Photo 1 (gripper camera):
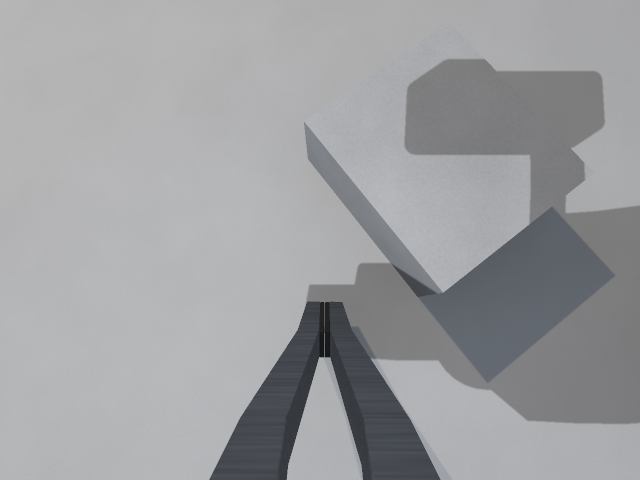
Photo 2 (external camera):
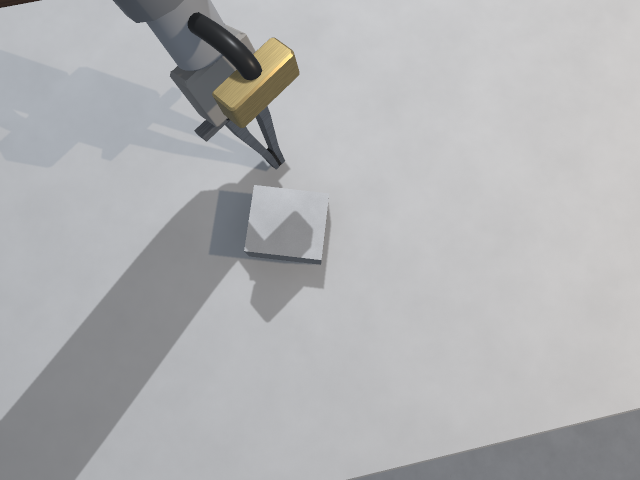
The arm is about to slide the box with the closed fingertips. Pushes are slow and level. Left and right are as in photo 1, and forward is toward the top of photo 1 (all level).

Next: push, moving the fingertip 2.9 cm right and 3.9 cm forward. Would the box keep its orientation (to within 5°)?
Yes.

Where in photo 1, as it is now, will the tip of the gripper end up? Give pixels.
(402, 206)

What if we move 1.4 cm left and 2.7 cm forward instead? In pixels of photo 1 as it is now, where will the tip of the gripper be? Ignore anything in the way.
(287, 239)
